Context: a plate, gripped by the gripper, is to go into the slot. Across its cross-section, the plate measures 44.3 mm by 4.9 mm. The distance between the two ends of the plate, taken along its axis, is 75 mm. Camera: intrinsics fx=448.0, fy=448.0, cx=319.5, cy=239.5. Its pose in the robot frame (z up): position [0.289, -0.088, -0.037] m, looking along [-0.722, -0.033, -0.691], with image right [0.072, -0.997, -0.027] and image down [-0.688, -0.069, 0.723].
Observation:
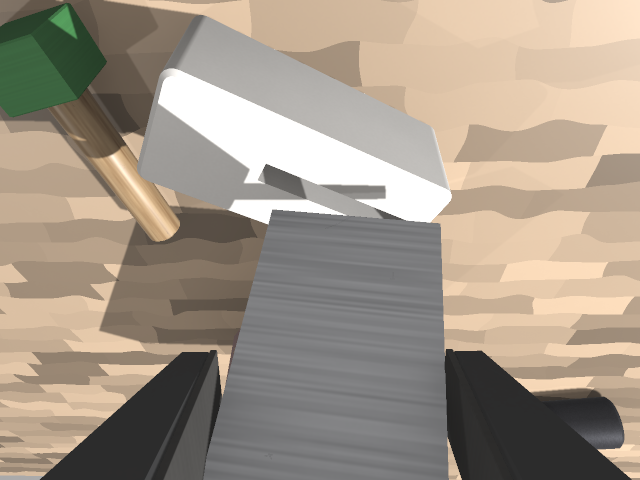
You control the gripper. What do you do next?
Swing the plate's tail end 7 degrees right and 6 degrees towards the camera, pivoting on its tip. Roll it 28 degrees clockwise, as seen from its tail end. Move the plate 4.9 mm left and 1.7 mm away from the camera. Then slide it straight in.
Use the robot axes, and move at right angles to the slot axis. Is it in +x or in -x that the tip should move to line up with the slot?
-x
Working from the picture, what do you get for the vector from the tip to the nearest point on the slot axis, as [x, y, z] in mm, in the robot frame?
[-2.3, 4.7, 0.0]
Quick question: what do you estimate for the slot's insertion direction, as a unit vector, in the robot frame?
[0.00, 0.00, -1.00]
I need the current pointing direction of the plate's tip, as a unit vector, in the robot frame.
[0.12, -0.10, -0.99]
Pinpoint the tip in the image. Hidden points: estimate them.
[354, 221]
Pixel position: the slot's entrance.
[336, 201]
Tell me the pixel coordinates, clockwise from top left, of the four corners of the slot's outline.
[265, 163], [409, 221], [397, 235], [257, 180]
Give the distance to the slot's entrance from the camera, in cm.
12.9 cm
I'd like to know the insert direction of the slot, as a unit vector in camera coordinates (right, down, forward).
[0.03, -0.72, 0.69]
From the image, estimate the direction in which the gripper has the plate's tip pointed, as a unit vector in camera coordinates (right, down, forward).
[0.14, -0.79, 0.60]
